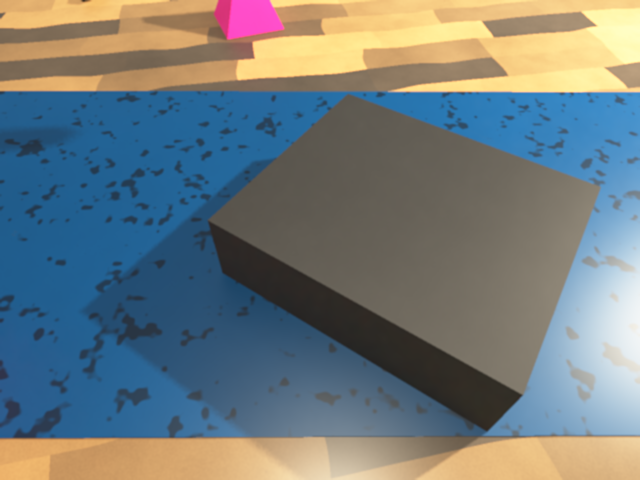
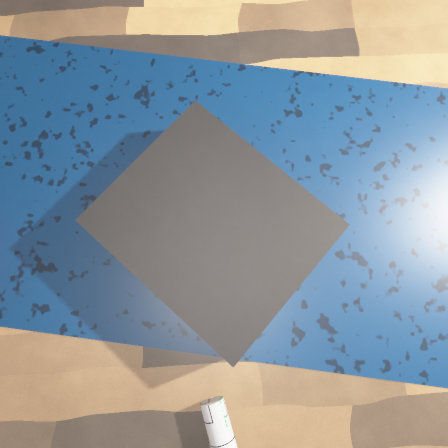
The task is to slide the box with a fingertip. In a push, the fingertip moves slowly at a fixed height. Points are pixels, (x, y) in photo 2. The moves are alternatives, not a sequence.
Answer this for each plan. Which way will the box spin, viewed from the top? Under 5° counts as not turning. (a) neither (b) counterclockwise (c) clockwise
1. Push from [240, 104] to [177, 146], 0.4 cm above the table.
b
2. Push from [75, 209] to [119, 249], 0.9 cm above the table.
b
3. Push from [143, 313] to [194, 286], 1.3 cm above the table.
b
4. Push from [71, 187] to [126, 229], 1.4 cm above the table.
b
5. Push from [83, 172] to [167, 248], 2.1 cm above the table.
b
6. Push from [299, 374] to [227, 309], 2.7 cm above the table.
c
